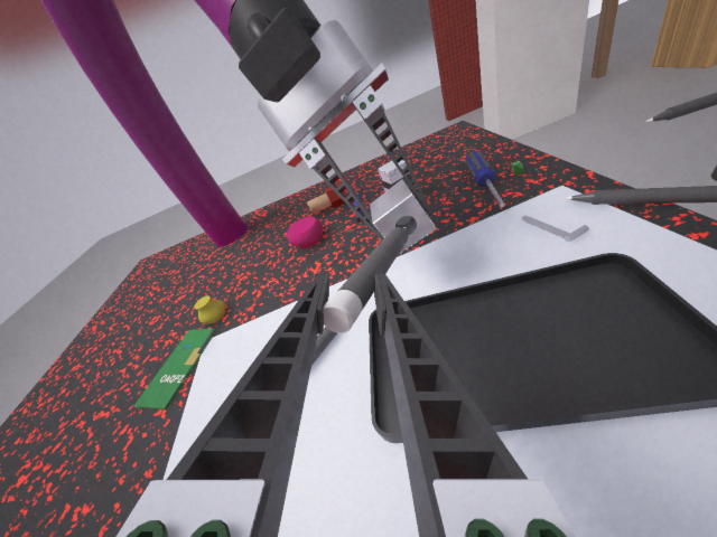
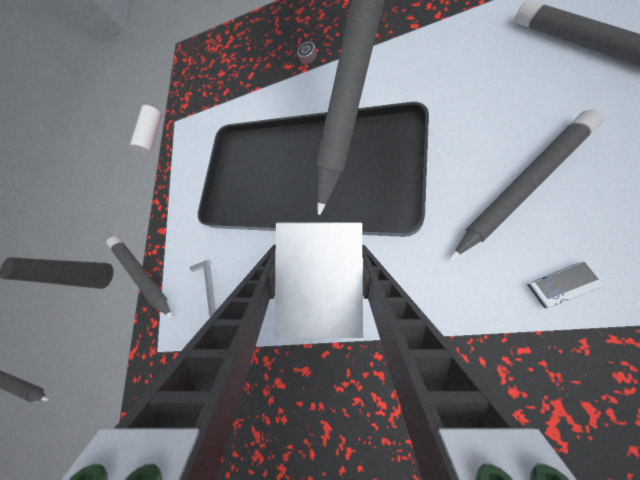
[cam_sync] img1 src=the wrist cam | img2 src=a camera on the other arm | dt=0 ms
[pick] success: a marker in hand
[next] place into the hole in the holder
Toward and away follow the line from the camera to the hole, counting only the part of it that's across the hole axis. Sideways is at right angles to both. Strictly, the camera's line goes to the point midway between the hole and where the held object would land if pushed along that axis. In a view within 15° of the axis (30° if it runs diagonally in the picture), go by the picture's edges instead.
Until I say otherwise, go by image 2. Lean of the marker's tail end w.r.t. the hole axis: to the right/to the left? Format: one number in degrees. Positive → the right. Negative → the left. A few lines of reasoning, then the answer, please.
Leading end at (319, 214)
50 mm back along its center line: (344, 103)
If it were straight, that would be at (319, 115)
The difference has a component of 23.6 px to the right
At about 2.14 px/mm, that's 23.6 / 2.14 = 11.0 mm
Its tail end leans asin(11.0 / 50) = 13° that way, so its leading end points to the left
Answer: 13

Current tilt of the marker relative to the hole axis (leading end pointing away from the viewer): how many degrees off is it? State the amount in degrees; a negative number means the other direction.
18

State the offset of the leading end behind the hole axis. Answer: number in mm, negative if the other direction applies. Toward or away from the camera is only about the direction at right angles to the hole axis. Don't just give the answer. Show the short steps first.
Image 2: leading end at (319, 214), hole at (317, 227)
Image 1: leading end at (405, 227), hole at (406, 225)
Let g be the gap along the axis, d the offset away from image 2's camera, and s the offset to the right in image 2
s ≈ 0.8 mm
In image 2 it looks 6.5 mm out along the axis: 0.99 g - 0.13 d = 6.5
In image 1 it looks 1.1 mm out along the axis: 0.41 g + 0.89 d + 0.2 s = 1.1
Solving: g = 6.3 mm, d = -1.9 mm
Answer: -1.9

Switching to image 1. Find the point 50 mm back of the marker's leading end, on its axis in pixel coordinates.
(387, 250)

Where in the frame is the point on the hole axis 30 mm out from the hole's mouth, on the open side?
(413, 242)

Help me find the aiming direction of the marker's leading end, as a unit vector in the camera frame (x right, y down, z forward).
[0.35, -0.39, 0.85]

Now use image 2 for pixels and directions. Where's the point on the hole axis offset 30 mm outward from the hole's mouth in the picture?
(317, 167)

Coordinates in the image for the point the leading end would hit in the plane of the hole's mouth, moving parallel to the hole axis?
(319, 227)

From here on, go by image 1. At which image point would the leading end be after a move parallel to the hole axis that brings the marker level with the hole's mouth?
(403, 224)

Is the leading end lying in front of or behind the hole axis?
in front

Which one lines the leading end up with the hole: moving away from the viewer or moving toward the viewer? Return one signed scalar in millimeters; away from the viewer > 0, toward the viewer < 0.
1.6
